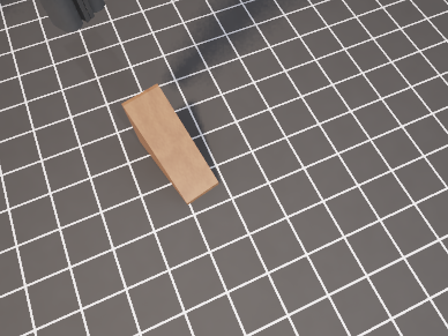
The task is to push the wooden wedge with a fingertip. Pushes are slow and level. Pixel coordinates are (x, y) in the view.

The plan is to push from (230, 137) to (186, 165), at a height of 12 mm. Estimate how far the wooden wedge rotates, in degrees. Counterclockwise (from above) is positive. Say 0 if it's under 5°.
-41
